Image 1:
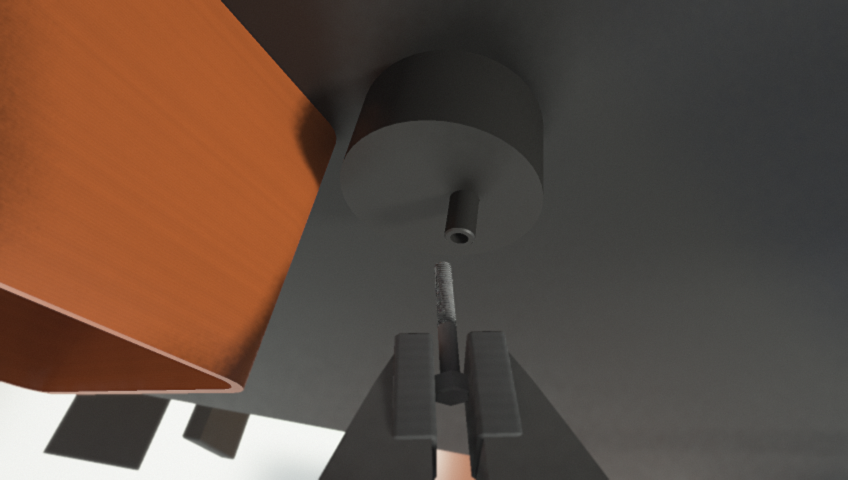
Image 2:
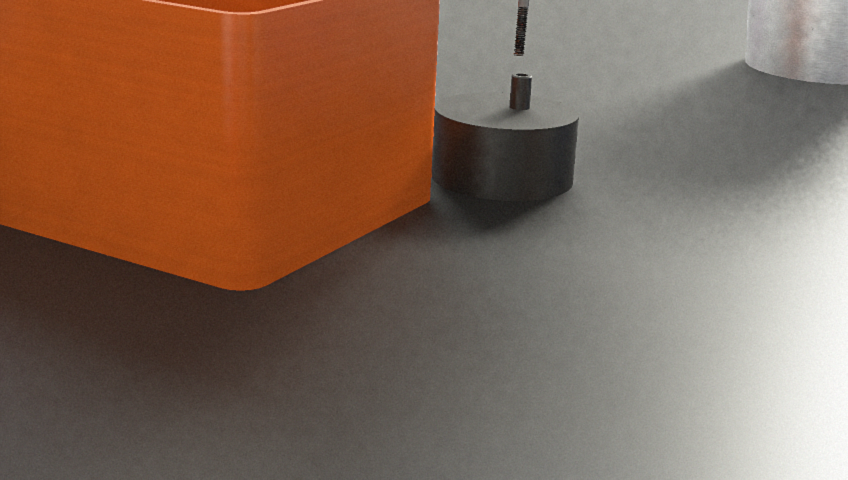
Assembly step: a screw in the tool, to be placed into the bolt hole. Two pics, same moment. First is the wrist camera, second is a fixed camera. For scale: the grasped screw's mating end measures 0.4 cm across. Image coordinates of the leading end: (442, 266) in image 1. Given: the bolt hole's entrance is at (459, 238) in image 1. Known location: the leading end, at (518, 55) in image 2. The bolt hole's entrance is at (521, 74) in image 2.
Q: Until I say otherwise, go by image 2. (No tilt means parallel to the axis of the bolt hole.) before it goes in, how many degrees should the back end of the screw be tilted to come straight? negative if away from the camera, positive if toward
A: +15.5°
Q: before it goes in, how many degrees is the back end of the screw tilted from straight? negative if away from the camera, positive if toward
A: -15.5°
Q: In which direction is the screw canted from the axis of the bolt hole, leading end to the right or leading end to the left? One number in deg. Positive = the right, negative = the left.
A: -1.0
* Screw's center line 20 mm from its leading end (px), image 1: (447, 339)
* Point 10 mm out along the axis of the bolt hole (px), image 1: (454, 274)
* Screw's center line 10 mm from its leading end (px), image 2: (521, 27)
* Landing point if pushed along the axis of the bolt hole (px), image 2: (517, 76)
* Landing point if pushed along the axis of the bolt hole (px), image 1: (446, 240)
